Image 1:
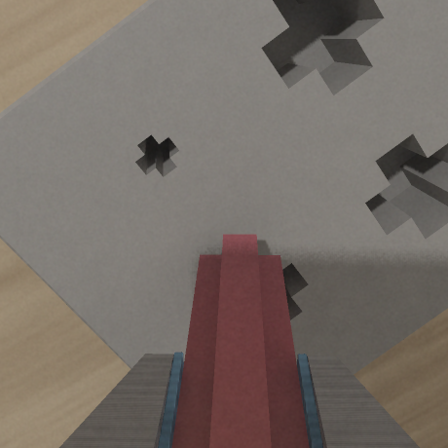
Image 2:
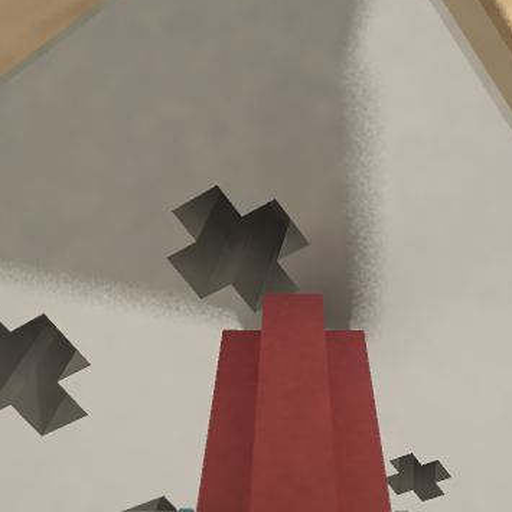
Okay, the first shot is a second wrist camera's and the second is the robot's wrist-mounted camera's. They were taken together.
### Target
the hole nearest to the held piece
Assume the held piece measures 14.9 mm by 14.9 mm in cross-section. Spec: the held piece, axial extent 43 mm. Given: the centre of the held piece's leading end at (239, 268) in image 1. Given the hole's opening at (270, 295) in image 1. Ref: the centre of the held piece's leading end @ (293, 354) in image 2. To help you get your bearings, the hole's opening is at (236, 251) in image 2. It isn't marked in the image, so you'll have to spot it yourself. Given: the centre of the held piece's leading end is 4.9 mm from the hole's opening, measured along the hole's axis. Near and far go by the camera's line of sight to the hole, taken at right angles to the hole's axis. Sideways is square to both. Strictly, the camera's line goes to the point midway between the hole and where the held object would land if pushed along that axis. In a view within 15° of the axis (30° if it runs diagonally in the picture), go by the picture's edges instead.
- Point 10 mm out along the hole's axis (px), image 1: (282, 324)
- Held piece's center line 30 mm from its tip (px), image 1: (240, 408)
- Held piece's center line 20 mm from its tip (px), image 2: (293, 493)
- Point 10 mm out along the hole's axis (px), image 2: (213, 307)
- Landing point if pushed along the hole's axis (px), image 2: (300, 325)
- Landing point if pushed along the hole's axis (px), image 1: (235, 256)

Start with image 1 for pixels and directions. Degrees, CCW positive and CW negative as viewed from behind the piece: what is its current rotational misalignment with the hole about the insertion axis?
-35°

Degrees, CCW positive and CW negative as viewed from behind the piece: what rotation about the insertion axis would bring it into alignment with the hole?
35°

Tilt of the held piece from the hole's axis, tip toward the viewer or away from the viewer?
Toward

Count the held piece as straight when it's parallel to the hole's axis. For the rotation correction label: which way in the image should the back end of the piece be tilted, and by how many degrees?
Right, 11°

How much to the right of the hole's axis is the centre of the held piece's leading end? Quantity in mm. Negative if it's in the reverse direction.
-4

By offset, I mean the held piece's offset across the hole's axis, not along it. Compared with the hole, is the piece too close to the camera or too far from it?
Too close

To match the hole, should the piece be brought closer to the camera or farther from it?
Farther

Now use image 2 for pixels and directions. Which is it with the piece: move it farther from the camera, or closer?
Move it closer to the camera, 7 mm.

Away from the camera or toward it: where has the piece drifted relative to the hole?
Away from it
